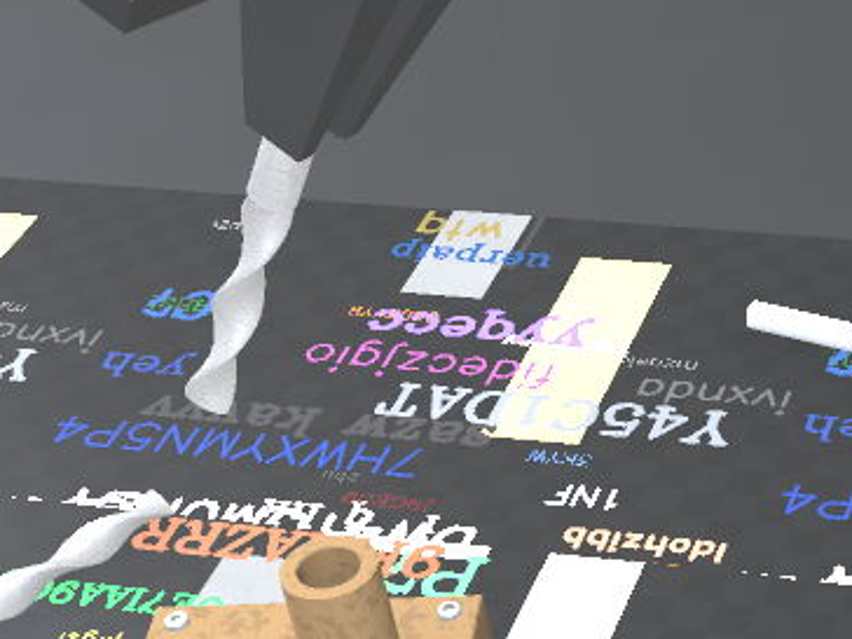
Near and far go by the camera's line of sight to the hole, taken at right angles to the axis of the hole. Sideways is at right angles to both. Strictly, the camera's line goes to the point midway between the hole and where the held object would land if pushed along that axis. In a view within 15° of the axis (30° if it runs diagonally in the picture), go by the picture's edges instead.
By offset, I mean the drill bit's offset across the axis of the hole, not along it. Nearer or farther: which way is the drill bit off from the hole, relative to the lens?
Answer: Farther

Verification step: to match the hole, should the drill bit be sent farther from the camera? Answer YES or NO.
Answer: NO

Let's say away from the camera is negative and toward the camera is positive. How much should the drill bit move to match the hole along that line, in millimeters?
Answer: +36 mm

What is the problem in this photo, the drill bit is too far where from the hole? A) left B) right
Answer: A

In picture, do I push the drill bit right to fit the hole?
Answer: Yes

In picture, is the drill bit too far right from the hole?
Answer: No

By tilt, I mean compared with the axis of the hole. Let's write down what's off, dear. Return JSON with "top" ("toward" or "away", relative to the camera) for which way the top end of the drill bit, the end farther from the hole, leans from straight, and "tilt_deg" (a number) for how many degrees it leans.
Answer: {"top": "toward", "tilt_deg": 13}

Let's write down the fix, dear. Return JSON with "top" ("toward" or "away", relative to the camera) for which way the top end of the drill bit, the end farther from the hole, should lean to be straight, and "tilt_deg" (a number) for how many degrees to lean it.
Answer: {"top": "away", "tilt_deg": 13}

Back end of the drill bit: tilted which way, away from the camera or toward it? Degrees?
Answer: Toward the camera, 13°

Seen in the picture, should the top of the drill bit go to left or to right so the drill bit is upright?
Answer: left

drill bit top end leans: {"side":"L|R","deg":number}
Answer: {"side":"R","deg":24}

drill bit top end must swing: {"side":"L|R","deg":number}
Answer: {"side":"L","deg":24}
